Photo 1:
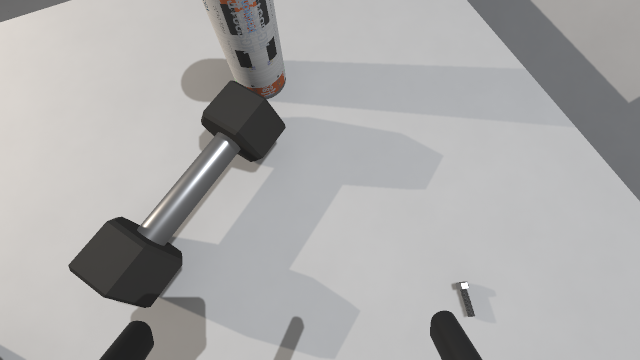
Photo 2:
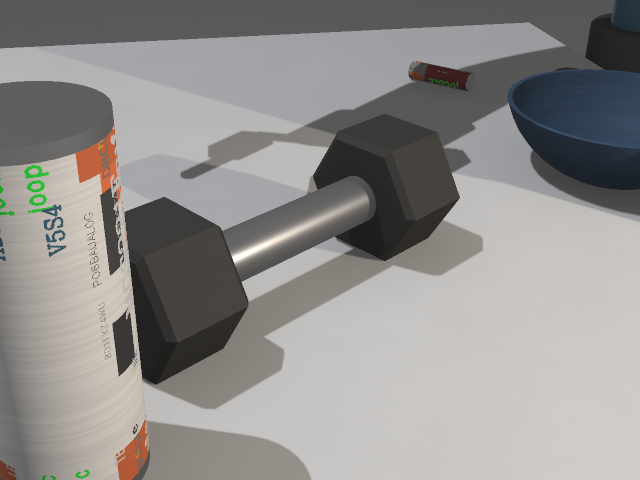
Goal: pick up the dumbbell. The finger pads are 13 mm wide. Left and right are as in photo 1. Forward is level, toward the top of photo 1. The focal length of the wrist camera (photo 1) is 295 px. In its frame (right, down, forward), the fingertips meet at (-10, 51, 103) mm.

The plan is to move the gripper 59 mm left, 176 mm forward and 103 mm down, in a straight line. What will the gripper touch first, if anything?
Nothing

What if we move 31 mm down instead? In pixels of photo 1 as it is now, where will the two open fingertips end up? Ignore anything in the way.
(191, 321) and (404, 314)

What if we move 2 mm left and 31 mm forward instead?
(165, 241) and (414, 234)

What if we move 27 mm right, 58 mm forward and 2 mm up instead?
(247, 174) and (480, 168)

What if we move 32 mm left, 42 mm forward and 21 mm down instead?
(127, 224) and (333, 218)

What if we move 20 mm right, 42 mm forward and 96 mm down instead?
(267, 243) and (402, 239)

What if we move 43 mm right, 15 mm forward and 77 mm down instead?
(296, 284) and (451, 279)

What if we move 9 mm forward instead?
(160, 302) and (425, 294)

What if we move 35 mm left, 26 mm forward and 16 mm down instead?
(103, 258) and (326, 251)
